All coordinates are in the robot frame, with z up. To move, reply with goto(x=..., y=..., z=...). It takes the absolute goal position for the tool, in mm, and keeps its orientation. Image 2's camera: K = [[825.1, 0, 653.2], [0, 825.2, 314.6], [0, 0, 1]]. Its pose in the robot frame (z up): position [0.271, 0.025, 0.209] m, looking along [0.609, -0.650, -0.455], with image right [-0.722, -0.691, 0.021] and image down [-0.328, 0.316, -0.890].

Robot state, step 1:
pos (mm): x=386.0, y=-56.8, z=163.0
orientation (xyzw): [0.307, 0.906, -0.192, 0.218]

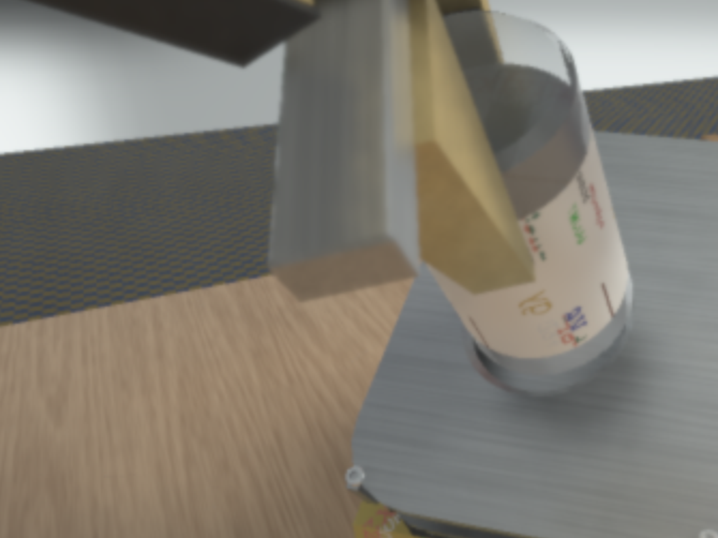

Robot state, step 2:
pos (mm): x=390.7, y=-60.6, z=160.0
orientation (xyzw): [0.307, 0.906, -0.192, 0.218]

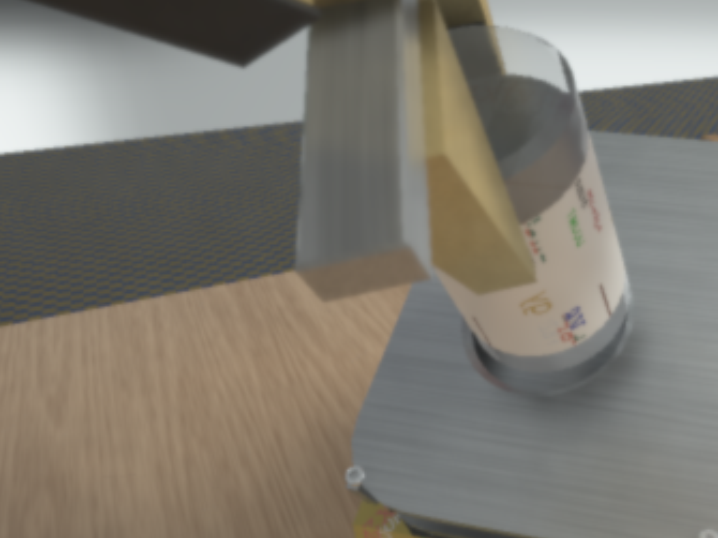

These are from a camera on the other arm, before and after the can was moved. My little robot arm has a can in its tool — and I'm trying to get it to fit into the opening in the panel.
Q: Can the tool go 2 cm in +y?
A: goto(x=390.7, y=-40.6, z=160.0)

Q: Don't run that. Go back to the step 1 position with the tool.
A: goto(x=386.0, y=-56.8, z=163.0)

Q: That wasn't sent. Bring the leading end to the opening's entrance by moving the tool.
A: goto(x=398.2, y=-65.1, z=152.7)
